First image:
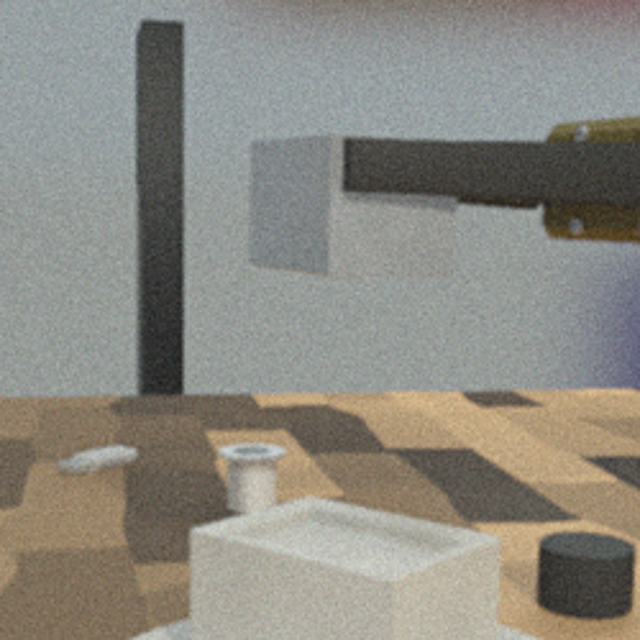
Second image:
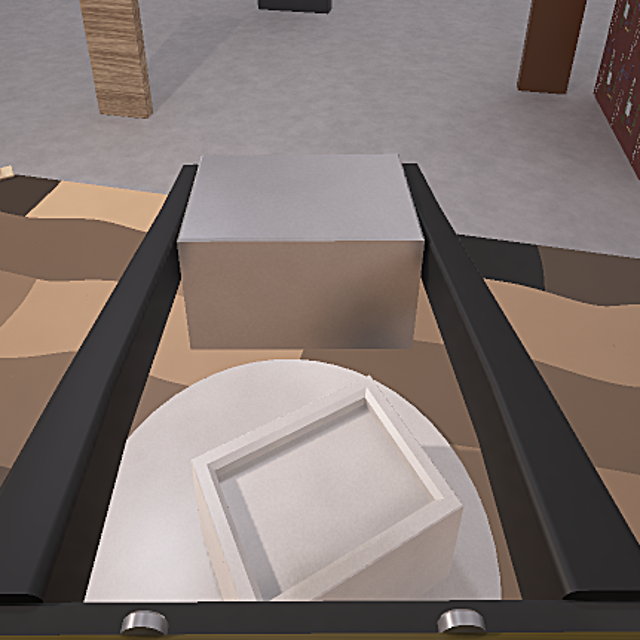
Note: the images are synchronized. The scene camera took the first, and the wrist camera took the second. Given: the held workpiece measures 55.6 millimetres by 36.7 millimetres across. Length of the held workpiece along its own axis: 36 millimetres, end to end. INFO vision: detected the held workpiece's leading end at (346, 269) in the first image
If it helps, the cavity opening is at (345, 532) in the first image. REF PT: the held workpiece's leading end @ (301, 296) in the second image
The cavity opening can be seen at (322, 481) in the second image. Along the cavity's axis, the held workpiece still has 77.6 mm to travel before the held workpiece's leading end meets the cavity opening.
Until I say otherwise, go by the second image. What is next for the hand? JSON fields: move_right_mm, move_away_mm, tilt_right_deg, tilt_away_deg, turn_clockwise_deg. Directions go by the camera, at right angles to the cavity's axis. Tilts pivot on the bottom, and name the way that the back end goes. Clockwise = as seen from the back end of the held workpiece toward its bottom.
{"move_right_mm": 6.8, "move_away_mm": -4.5, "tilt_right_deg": 0, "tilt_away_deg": 0, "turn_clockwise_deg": -27}
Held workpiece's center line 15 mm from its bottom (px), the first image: (348, 215)
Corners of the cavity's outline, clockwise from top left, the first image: (221, 528), (311, 502), (471, 537), (388, 569)
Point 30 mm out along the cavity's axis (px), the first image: (348, 432)
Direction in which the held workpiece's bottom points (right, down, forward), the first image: [-0.02, 0.99, 0.15]
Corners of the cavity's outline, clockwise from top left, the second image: (214, 466), (365, 393), (435, 496), (264, 600)
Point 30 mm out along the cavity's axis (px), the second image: (323, 422)
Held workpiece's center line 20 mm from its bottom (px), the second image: (300, 240)
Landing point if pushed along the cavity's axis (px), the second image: (302, 467)
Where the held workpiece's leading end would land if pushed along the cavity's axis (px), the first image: (341, 540)
